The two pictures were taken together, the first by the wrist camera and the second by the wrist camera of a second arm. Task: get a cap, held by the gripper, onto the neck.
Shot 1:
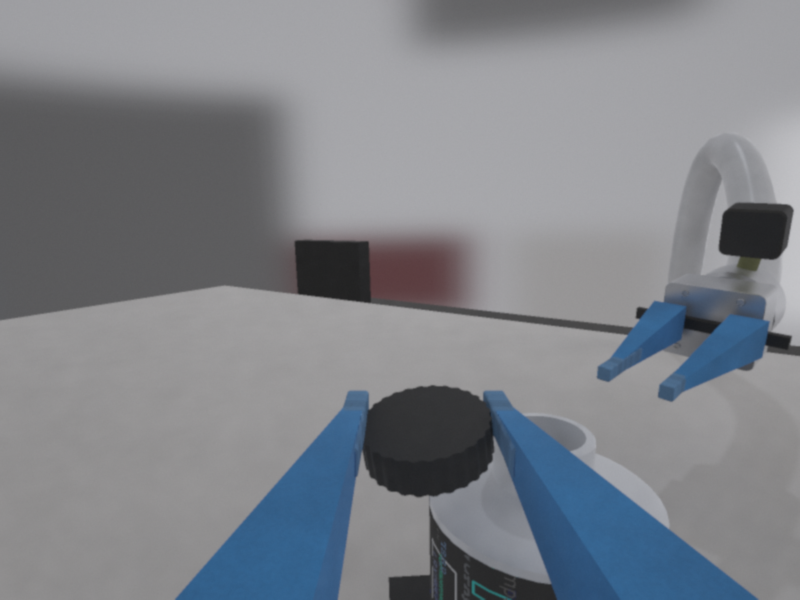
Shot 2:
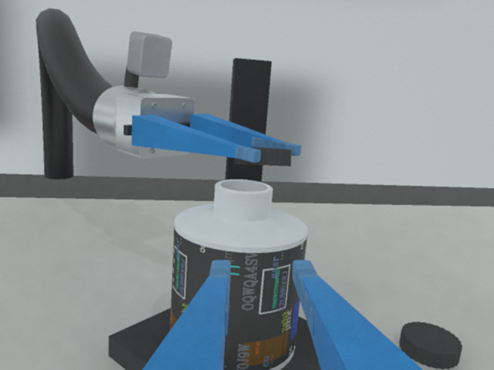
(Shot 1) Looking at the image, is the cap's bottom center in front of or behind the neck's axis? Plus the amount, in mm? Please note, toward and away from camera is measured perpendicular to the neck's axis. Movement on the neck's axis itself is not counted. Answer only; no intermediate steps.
In front, 30.1 mm
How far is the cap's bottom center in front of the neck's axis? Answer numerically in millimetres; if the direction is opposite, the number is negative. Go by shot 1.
30.1
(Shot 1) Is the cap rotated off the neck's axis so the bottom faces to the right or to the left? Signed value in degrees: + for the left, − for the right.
-5
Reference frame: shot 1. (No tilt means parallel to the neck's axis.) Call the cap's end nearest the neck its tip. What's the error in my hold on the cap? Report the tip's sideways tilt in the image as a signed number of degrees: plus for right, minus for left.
5°
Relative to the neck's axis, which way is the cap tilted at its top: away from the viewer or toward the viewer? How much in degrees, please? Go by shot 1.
Toward, 9°
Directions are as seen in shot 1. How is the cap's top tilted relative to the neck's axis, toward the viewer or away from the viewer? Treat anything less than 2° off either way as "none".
Toward
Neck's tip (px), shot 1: [543, 432]
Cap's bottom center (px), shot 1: [428, 450]
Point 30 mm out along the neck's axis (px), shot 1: [545, 355]
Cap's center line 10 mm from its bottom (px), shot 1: [425, 424]
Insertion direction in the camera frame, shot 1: [0.02, 0.98, 0.18]
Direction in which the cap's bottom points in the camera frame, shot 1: [0.13, 0.94, 0.32]
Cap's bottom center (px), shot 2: [262, 165]
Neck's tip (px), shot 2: [244, 185]
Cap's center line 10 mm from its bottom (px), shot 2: [263, 151]
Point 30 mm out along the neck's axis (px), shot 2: [247, 138]
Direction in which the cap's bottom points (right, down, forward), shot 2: [-0.04, 1.00, 0.04]
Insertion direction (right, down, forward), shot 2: [-0.07, 0.97, 0.22]
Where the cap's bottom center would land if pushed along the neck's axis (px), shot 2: [261, 172]
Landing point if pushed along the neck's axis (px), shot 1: [428, 466]
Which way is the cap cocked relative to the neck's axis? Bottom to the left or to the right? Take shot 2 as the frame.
Right
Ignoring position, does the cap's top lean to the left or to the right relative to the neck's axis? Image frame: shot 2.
Left
